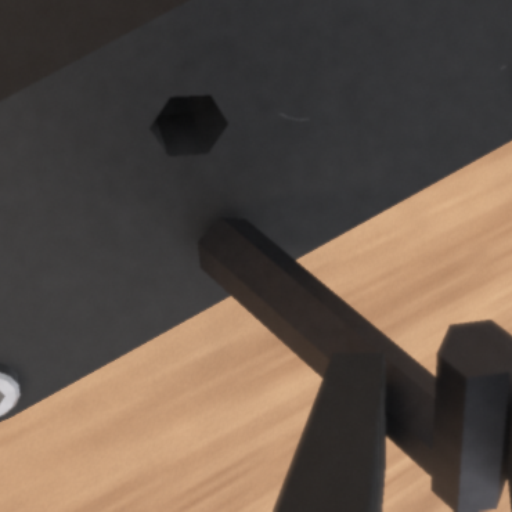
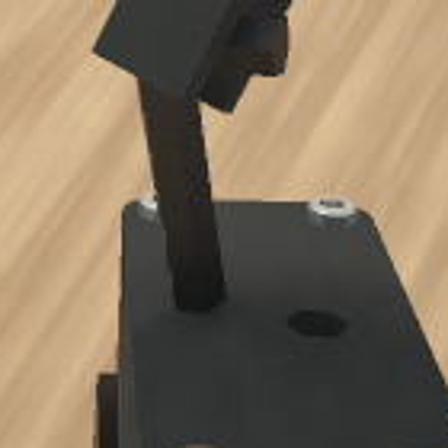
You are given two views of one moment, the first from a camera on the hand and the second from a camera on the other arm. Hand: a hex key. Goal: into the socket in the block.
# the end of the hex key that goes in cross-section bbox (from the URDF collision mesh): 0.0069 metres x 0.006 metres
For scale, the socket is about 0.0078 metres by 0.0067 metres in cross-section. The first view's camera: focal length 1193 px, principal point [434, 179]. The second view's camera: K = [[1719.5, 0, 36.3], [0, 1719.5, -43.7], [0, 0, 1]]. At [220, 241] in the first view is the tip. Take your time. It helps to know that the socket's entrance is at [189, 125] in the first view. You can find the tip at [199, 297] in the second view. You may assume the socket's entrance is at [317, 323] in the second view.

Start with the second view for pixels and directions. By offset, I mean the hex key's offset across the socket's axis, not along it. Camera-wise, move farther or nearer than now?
Nearer
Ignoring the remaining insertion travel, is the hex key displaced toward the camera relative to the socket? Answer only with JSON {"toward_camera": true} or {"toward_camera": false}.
{"toward_camera": false}
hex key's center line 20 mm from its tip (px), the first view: [340, 345]
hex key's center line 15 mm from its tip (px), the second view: [184, 200]
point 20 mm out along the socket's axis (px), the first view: [234, 243]
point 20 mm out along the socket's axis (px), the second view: [328, 159]
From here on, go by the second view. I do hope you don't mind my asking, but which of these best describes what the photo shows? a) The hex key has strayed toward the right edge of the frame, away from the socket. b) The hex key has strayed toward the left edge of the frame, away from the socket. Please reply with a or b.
b
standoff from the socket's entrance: 1.2 mm
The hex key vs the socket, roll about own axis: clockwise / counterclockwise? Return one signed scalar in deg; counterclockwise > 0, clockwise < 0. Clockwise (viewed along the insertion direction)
-22
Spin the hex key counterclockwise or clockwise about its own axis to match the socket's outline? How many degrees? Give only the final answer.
22° counterclockwise
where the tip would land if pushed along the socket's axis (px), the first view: [218, 234]
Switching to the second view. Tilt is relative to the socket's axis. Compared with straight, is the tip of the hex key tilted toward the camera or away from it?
The tip is tilted 21° away from the camera.
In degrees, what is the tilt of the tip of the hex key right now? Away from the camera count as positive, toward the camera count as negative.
+21°
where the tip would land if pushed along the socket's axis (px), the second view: [198, 306]
